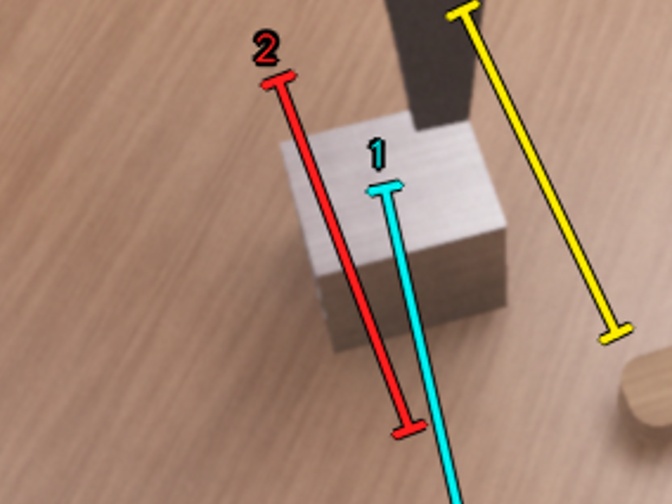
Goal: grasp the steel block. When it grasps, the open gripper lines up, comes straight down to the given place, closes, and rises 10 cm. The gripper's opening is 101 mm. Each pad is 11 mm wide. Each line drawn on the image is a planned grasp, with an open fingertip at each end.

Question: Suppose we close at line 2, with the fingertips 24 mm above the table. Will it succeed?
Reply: Yes.
